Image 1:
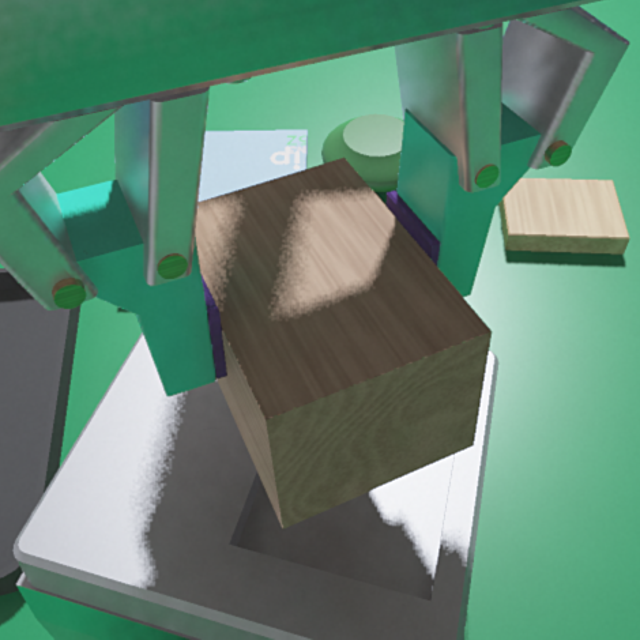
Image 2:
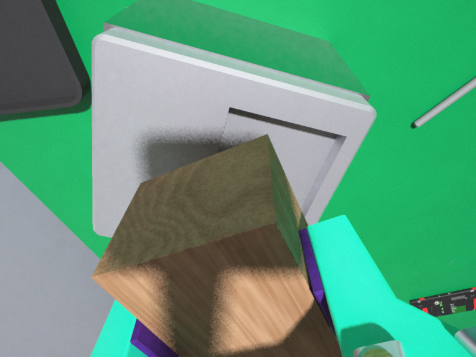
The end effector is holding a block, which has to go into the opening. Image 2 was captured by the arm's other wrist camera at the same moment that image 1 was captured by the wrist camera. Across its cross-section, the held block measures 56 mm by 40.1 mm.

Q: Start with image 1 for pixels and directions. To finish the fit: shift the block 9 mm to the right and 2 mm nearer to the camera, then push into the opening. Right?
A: No. Tilt the block's rear end 2.7° to the right, pivoting on its leading end. Roll it 39.7° clockwise, as seen from its rear end. Then make that move, and push it straight in.
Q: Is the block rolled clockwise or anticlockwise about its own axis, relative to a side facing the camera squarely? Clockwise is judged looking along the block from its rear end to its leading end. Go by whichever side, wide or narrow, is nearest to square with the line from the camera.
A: Anticlockwise
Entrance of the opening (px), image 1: (359, 452)
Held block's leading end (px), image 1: (320, 378)
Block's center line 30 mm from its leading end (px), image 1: (312, 277)
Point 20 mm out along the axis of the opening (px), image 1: (362, 399)
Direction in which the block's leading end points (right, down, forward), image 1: [0.06, 0.74, 0.67]
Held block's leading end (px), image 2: (241, 227)
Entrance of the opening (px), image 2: (263, 189)
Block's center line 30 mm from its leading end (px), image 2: (237, 315)
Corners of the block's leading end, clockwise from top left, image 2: (140, 182), (267, 133), (326, 265), (224, 290)
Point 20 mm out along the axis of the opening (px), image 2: (268, 224)
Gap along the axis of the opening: 24 mm
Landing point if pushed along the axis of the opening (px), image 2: (240, 184)
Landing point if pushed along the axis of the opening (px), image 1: (320, 444)
